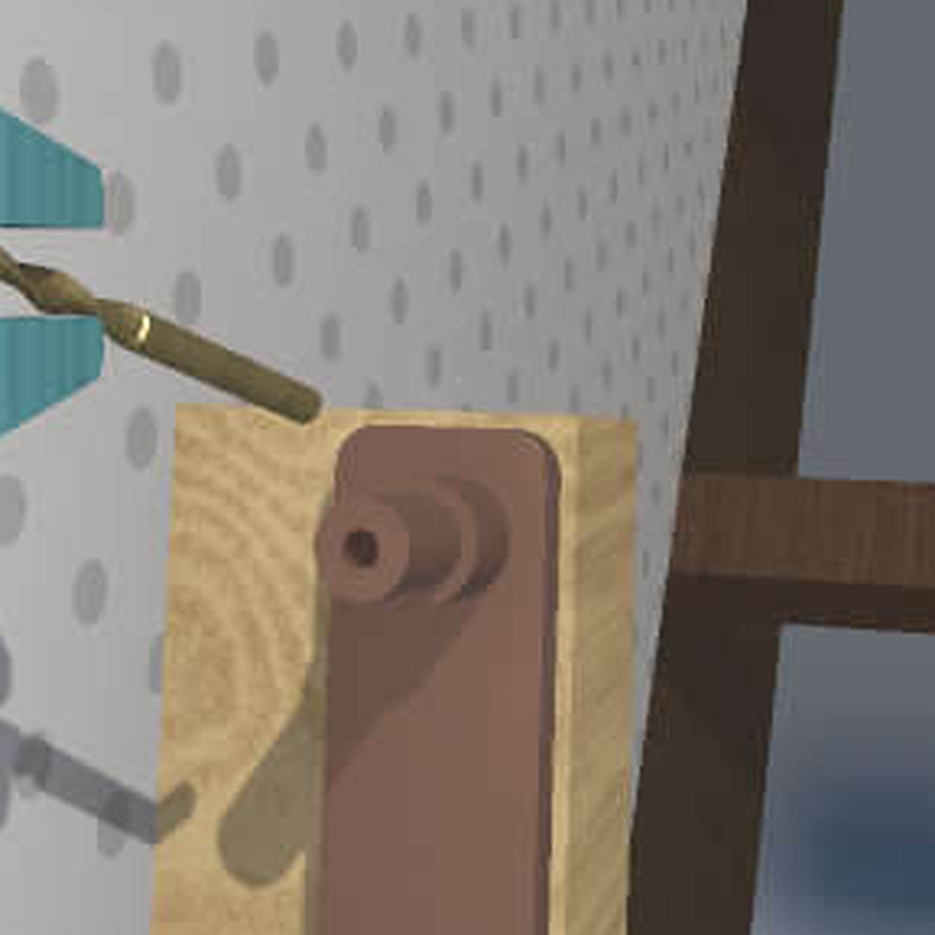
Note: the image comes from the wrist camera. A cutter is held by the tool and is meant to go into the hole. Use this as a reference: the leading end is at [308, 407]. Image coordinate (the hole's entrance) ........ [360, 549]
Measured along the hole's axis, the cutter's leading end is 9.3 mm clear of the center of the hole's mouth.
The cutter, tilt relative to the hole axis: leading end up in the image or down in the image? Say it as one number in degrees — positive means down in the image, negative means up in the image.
+14

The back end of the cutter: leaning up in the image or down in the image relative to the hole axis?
Up

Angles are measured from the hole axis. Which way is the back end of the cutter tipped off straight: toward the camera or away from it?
The back end is tipped away from the camera.

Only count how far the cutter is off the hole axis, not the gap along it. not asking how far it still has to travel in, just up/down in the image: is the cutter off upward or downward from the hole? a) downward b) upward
b

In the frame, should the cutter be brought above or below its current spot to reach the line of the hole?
Below

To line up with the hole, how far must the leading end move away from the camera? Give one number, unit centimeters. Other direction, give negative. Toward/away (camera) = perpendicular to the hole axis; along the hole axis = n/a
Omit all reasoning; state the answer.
-0.16

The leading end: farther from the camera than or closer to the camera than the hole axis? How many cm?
Farther, 0.16 cm

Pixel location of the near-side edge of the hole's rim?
[378, 548]

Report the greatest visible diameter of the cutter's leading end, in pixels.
38 px

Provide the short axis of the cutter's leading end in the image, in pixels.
29 px

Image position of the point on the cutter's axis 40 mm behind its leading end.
[40, 287]

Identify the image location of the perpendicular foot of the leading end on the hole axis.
[325, 553]

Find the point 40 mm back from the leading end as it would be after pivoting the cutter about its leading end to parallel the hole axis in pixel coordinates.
[108, 394]

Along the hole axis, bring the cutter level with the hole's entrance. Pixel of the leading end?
[343, 409]
